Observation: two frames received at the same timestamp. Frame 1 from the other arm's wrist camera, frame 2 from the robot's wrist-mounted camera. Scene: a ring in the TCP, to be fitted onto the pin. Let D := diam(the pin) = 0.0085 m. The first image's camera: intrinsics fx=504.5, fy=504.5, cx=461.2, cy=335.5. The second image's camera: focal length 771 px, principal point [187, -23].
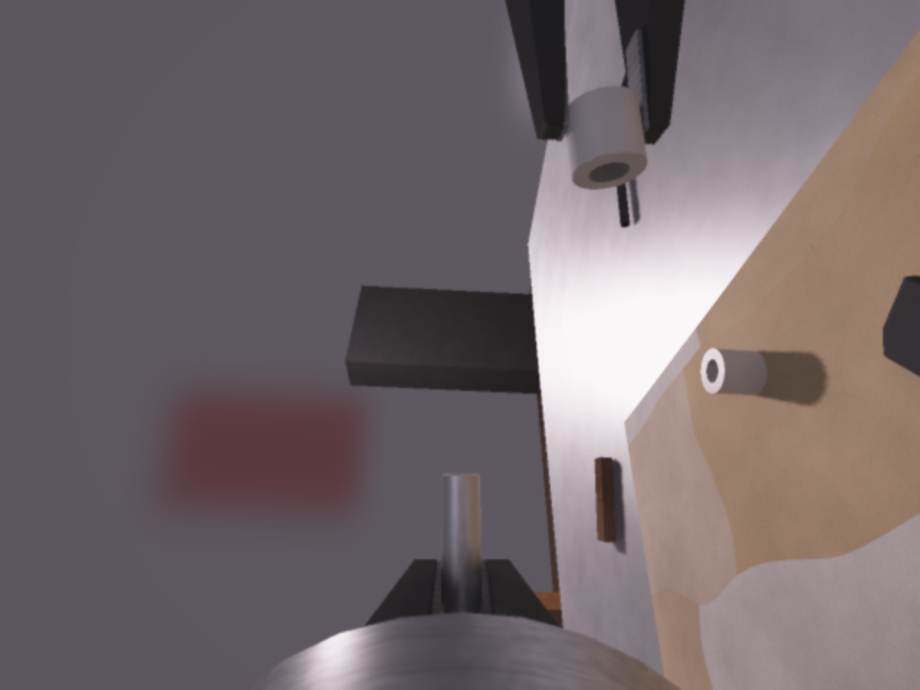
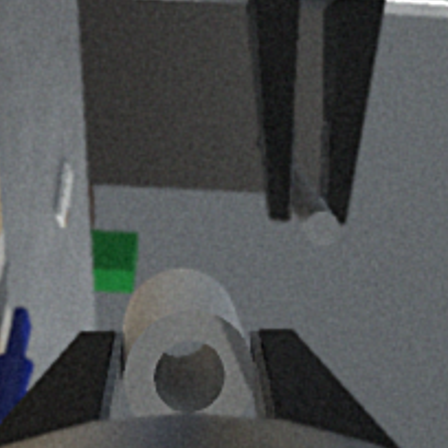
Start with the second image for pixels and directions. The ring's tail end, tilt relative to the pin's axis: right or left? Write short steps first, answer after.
Leading end at [180, 324]
10 mm back along its center line: [185, 354]
If it were straight, that would be at [180, 355]
The difference has a component of 5.1 px right
At about 6.99 px/mm, that's 5.1 / 6.99 = 0.7 mm
Its tail end leans asin(0.7 / 10) = 4° that way, so its leading end points left
So: right
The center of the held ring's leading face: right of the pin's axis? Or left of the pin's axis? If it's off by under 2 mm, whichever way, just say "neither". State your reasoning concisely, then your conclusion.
Leading end at [180, 324], pin at [322, 228]
Gap along the axis ≈ 69.5 mm
Pushed straight on, it lands at [178, 202]
Its miss has a component of 128.3 px left
Scale that way ≈ 4.05 px/mm
Offset = 128.3 / 4.05 = 31.7 mm
So: left
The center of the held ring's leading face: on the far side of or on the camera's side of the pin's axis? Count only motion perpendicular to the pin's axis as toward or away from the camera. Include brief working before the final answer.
The second image: leading end at [180, 324], pin at [322, 228]
The first image: leading end at [608, 172], pin at [460, 474]
Let g be the gap along the axis, d the offset away from the second image's camera, and s the offset to the right in the second image
s ≈ -31.7 mm
In the second image it looks 0.8 mm out along the axis: 0.34 g + 0.92 d + 0.21 s = 0.8
In the first image it looks 69.1 mm out along the axis: 1.0 g + 0.06 d - 0.03 s = 69.1
Solving: g = 69.2 mm, d = -17.5 mm
So: camera's side
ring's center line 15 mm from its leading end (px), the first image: [600, 115]
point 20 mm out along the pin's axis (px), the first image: [459, 383]
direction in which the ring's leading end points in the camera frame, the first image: [0.08, 0.98, -0.18]
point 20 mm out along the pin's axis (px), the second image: [339, 256]
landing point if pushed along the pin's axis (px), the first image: [630, 474]
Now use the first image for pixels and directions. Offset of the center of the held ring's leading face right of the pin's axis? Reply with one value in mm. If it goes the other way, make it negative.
36.2
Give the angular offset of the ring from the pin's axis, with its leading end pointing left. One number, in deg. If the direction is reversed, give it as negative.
-4
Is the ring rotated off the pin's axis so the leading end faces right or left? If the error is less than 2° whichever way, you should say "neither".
right
